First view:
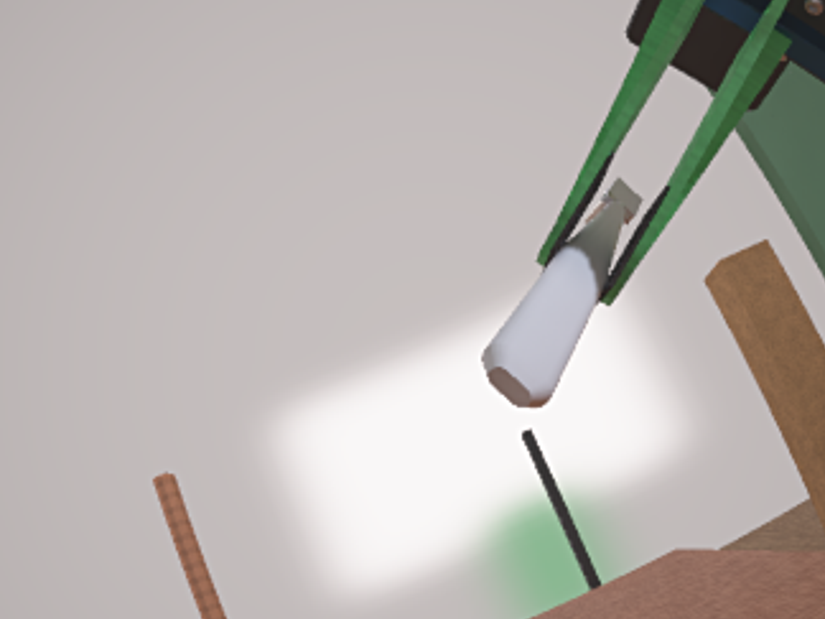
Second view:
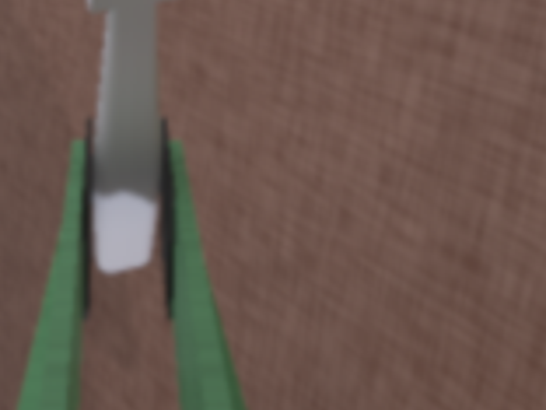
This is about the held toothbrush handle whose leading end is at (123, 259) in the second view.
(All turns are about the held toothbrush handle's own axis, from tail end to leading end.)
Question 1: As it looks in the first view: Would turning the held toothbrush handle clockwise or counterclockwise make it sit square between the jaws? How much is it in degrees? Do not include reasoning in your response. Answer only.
counterclockwise, 13 degrees
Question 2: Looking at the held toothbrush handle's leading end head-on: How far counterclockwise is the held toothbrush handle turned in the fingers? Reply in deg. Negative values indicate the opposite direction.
-13
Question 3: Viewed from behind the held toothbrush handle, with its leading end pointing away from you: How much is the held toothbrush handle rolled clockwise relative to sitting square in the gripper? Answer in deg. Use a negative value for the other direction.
-13
